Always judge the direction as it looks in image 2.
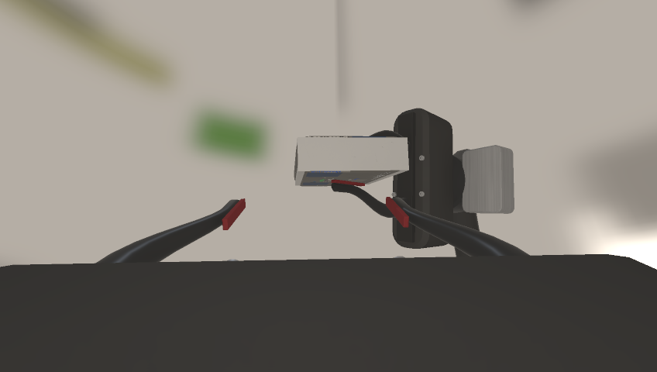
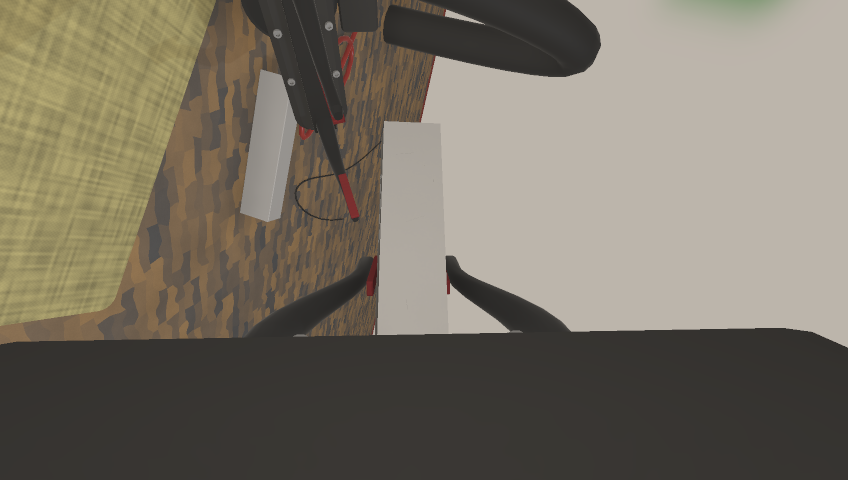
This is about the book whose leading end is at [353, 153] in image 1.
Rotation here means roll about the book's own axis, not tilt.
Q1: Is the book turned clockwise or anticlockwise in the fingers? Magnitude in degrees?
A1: 3° clockwise
